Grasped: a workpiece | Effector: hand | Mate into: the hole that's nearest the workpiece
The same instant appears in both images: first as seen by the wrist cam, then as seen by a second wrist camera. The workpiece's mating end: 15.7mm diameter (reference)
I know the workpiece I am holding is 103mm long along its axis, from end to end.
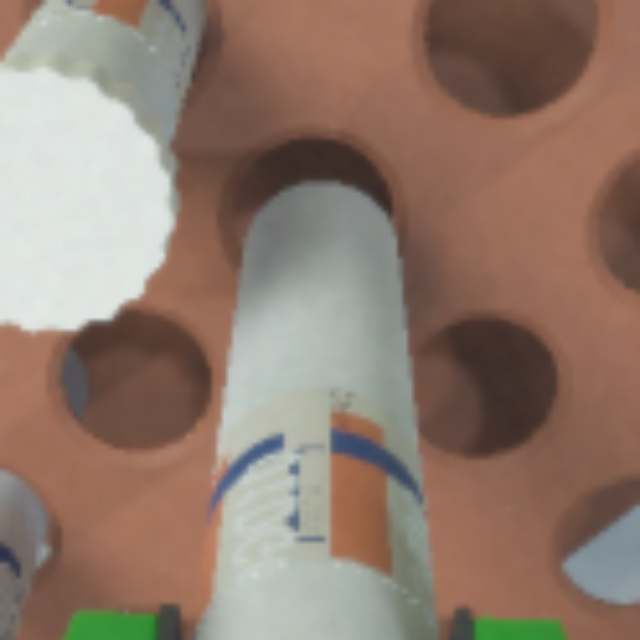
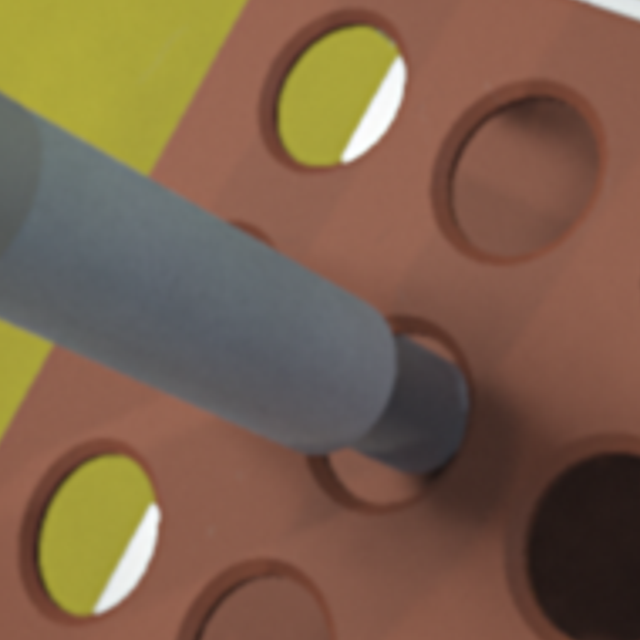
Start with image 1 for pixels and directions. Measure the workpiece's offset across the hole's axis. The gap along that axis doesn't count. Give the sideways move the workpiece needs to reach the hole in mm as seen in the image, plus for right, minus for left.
-1.0 mm

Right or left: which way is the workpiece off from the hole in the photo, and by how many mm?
Right, 1.0 mm
